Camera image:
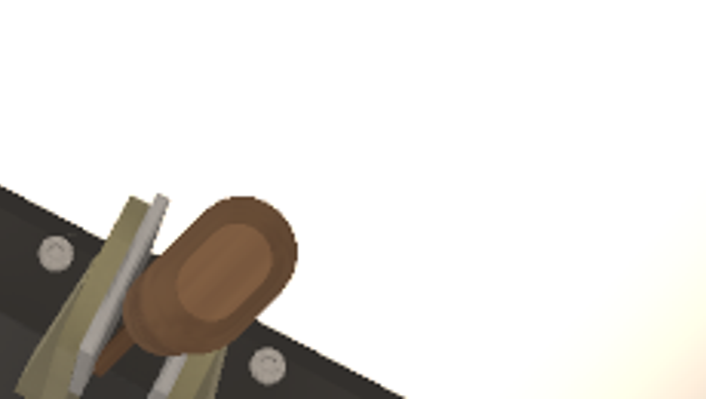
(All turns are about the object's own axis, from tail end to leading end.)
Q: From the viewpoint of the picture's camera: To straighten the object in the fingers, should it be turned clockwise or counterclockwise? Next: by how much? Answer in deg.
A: 19 degrees counterclockwise

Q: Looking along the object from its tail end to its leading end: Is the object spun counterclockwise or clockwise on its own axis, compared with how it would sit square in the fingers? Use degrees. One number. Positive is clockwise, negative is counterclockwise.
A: -19

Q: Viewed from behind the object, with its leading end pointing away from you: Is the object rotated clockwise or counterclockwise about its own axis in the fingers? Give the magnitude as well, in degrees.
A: 19 degrees counterclockwise

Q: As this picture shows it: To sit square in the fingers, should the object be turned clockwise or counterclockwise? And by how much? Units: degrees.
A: 19 degrees counterclockwise
